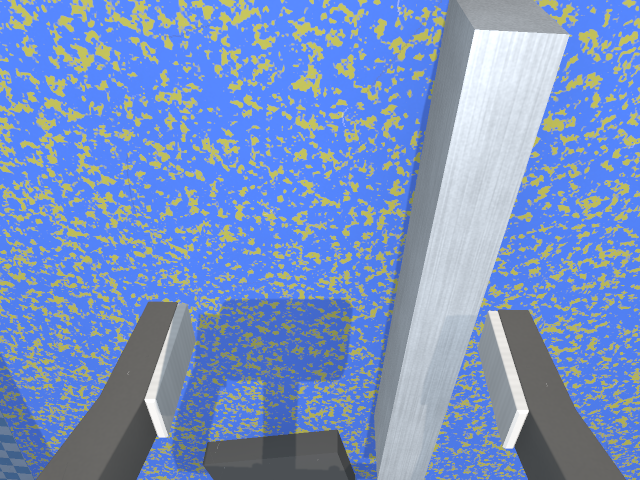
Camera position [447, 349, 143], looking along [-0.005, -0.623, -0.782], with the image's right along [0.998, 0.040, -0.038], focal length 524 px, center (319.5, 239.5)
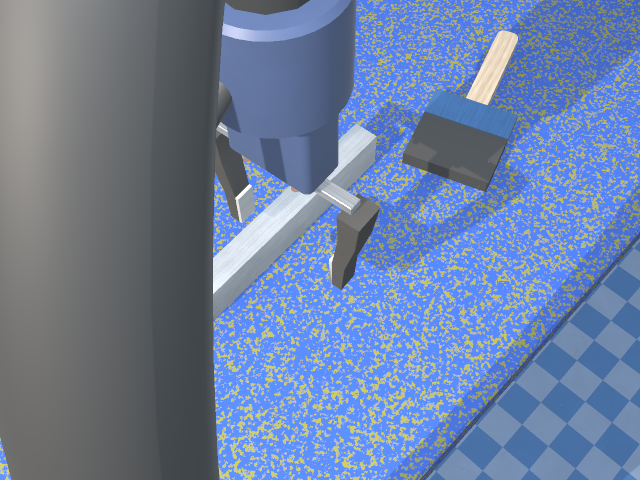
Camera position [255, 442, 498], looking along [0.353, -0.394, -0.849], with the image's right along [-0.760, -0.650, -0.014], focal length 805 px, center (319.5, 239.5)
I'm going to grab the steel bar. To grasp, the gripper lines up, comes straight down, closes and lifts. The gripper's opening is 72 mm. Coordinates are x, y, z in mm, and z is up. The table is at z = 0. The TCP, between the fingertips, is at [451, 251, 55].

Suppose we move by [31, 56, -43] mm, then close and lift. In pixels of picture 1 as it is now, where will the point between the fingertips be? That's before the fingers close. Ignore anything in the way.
[479, 45]

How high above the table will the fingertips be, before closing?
12 mm

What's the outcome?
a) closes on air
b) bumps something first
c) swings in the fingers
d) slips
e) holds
c

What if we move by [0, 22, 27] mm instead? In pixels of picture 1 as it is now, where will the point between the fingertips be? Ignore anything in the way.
[340, 354]

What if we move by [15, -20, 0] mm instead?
[385, 377]
